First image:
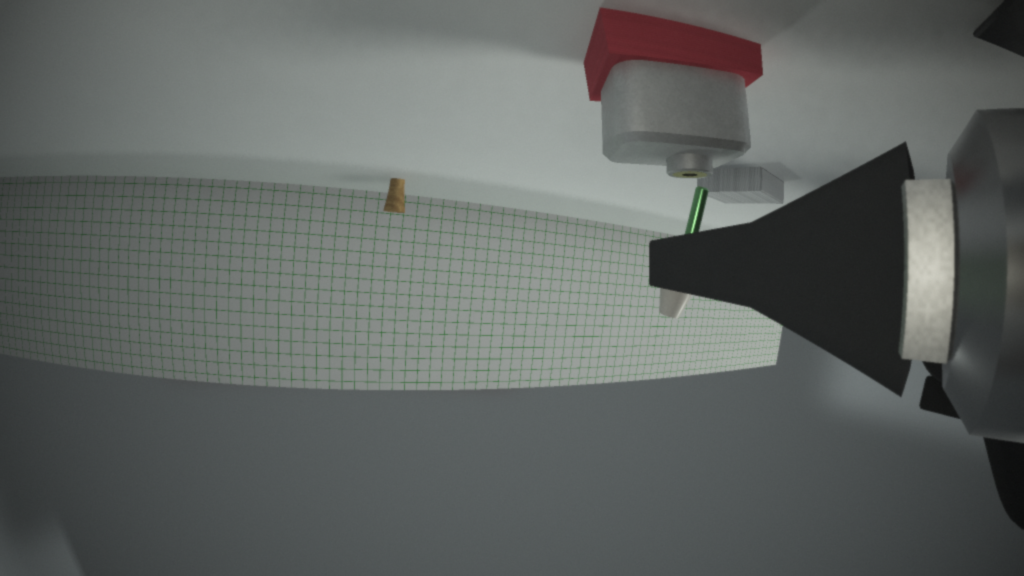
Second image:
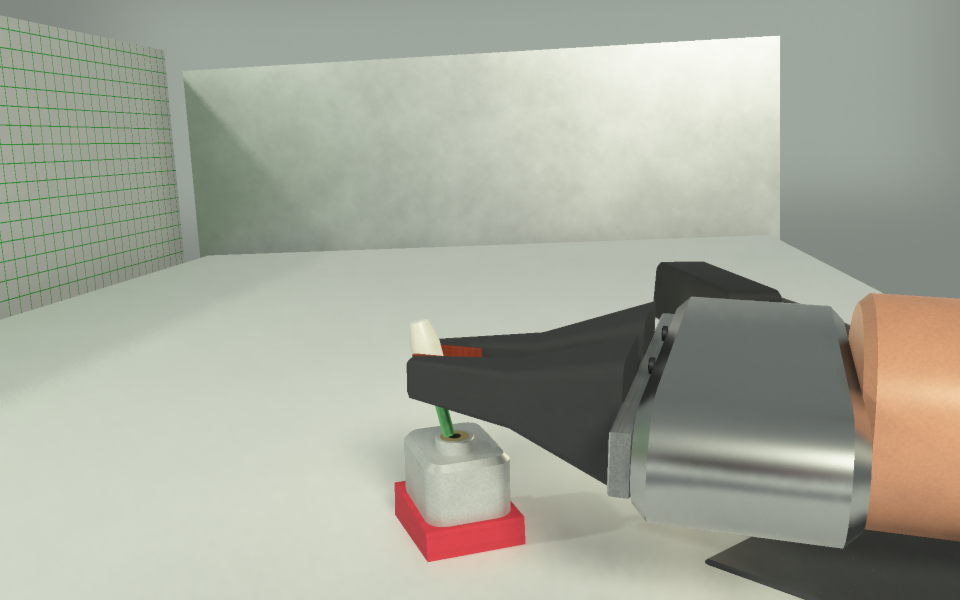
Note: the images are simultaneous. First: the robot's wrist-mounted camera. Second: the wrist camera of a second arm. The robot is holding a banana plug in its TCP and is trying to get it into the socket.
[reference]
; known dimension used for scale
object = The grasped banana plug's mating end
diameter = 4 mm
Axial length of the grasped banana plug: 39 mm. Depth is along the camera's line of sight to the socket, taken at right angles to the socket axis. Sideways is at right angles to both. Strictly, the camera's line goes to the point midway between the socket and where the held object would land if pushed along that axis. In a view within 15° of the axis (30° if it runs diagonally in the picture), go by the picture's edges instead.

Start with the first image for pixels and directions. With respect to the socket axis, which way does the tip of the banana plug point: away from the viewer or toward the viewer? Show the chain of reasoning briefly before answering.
If it were straight, the banana plug would be seen about 81° from end-on
It's seen about 86° from end-on
Its rear end leans 86 - 81 = 5° away from the viewer, so its tip points toward the viewer
Answer: Toward
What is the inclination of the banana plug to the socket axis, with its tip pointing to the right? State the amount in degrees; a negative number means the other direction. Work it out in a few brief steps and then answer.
Tip at (702, 187)
30 mm back along its center line: (677, 286)
If it were straight, that would be at (701, 292)
The difference has a component of 25.0 px to the left
At about 3.36 px/mm, that's 25.0 / 3.36 = 7.4 mm
Its rear end leans asin(7.4 / 30) = 14° that way, so its tip points to the right
Answer: 14
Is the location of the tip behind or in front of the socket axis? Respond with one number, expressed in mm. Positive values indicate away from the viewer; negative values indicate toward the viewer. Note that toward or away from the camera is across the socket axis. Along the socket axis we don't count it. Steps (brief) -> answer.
The first image: tip at (702, 187), socket at (689, 174)
The second image: tip at (449, 435), socket at (454, 436)
Let g be the gap along the axis, d the offset away from the first image's camera, and s the offset to the right in the first image
s ≈ 3.6 mm
In the first image it looks 3.6 mm out along the axis: 0.98 g + 0.19 d = 3.6
In the second image it looks -1.7 mm across the axis (right is positive): -0.77 d + 0.64 s = -1.7
Solving: g = 2.7 mm, d = 5.2 mm
Answer: 5.2
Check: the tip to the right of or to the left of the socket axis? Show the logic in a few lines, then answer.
Tip at (702, 187), socket at (689, 174)
Gap along the axis ≈ 2.7 mm
Pushed straight in, it lands at (702, 178)
Its miss has a component of 12.4 px to the right
Scale that way ≈ 3.46 px/mm
Offset = 12.4 / 3.46 = 3.6 mm
Answer: Right
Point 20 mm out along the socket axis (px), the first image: (690, 246)
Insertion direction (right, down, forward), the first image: [0.01, -1.00, -0.07]
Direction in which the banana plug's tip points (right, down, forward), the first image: [0.20, -0.95, -0.25]
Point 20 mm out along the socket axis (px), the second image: (452, 378)
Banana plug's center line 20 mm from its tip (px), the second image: (433, 376)
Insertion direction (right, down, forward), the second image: [0.02, 0.97, 0.24]
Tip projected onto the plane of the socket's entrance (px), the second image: (449, 443)
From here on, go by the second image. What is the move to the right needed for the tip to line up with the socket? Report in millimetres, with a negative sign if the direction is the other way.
1.7
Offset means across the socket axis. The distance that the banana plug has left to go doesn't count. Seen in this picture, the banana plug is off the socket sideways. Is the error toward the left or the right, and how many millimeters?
Toward the left, 1.7 mm
